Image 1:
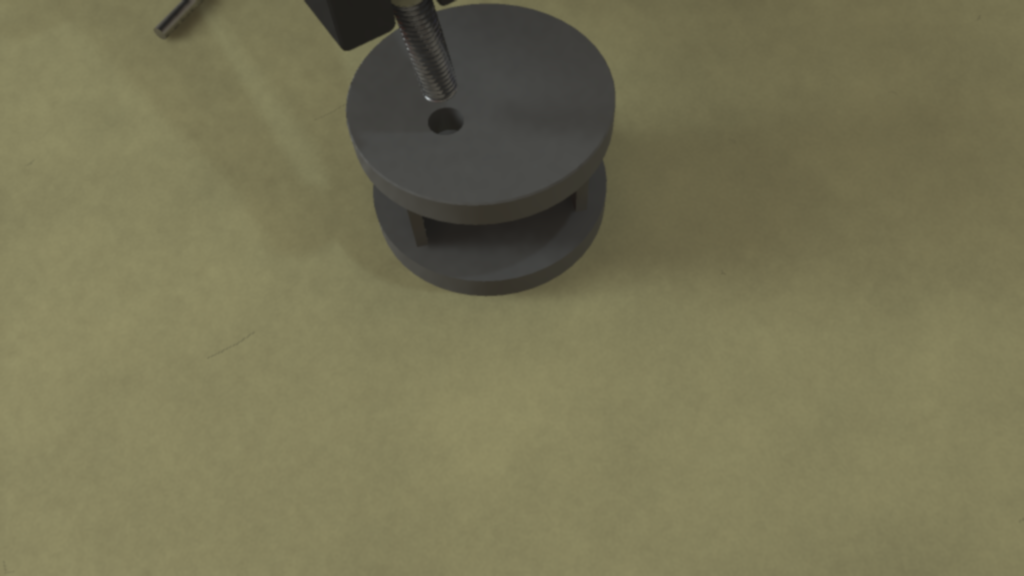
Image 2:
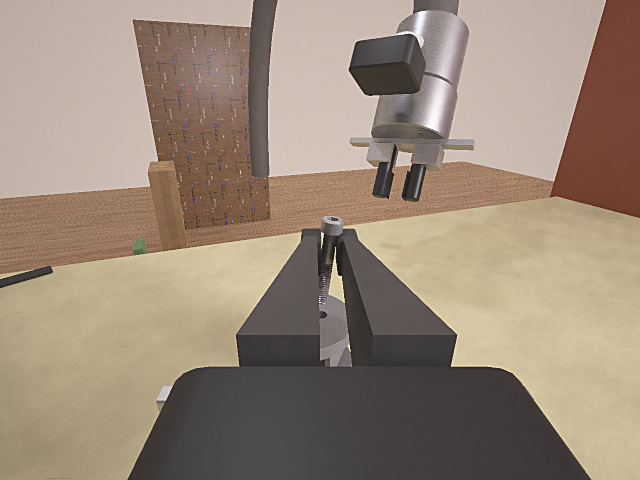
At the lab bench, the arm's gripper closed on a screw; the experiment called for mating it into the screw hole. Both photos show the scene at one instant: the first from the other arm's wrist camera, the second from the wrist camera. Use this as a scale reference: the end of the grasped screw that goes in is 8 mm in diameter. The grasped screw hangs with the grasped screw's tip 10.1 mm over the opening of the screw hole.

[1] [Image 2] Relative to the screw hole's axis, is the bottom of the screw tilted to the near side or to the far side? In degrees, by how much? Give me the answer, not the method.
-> 1° to the near side

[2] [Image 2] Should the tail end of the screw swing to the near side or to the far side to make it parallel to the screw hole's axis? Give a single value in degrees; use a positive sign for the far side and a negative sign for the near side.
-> -1

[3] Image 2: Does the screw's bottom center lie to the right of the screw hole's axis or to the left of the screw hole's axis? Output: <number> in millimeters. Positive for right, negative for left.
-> 0

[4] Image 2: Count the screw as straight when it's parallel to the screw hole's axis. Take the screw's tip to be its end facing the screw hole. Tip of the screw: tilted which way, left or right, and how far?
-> 7° to the left
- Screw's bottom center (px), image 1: [440, 89]
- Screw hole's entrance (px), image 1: [446, 121]
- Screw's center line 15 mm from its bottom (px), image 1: [423, 38]
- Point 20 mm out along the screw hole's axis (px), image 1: [434, 53]
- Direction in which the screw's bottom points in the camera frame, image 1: [0.14, 0.43, 0.89]
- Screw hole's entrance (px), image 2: [320, 314]
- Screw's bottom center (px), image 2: [320, 301]
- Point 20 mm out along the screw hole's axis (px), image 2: [320, 286]
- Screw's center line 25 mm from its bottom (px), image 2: [326, 264]
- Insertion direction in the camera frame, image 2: [0.00, 0.91, 0.41]
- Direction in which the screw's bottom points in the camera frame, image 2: [-0.12, 0.91, 0.40]
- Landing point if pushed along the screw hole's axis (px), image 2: [320, 314]
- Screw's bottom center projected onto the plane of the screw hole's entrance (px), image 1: [445, 121]

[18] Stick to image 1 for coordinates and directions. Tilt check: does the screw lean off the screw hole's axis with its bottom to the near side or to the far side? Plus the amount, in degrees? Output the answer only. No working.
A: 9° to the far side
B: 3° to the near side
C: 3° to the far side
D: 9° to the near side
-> C

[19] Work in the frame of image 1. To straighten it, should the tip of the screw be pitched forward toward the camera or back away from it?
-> The tip should be pitched forward toward the camera.

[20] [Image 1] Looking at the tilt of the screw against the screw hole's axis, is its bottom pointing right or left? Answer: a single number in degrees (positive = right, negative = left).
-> 6
